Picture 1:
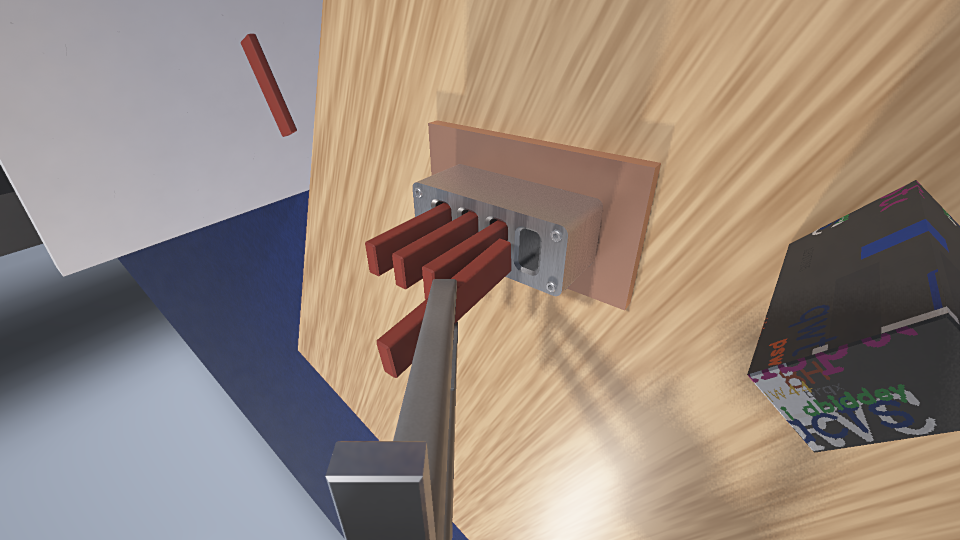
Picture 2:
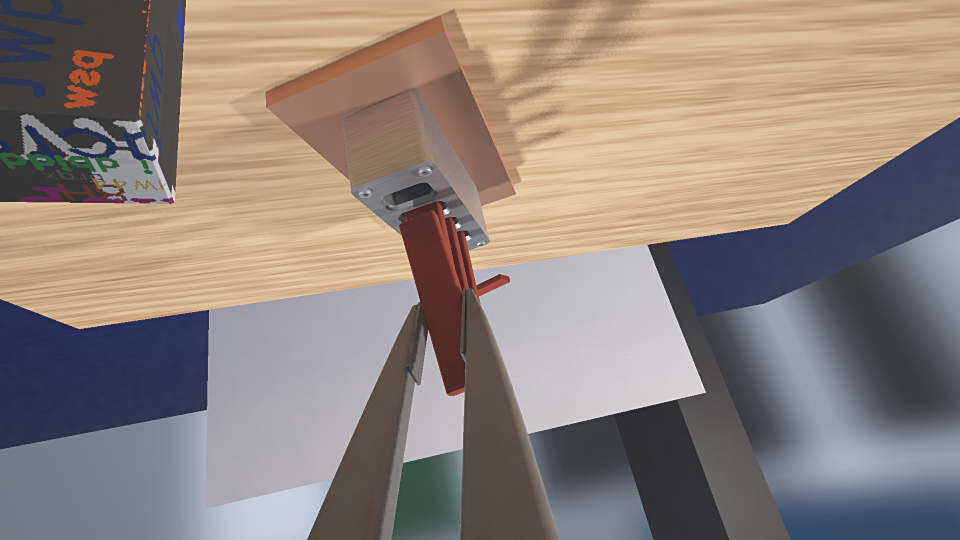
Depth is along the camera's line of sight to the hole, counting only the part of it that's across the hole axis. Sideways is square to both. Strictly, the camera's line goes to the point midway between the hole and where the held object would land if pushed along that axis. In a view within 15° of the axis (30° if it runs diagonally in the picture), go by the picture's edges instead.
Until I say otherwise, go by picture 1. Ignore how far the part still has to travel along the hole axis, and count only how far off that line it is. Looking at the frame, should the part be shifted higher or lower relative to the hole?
Lower

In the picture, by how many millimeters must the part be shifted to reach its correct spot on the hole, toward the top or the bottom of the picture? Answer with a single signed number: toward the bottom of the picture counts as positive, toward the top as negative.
+5.1 mm

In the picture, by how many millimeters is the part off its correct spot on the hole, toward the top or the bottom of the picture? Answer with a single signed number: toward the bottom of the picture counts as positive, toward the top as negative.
-5.1 mm

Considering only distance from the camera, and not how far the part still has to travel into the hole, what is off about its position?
It is too far from the camera

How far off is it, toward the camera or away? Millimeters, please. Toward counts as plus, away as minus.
-4.6 mm

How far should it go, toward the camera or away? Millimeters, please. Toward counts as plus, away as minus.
+4.6 mm

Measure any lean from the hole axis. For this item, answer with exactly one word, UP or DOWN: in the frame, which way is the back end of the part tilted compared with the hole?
DOWN

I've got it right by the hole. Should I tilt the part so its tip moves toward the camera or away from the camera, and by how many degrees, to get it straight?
Tip away from the camera, 4°
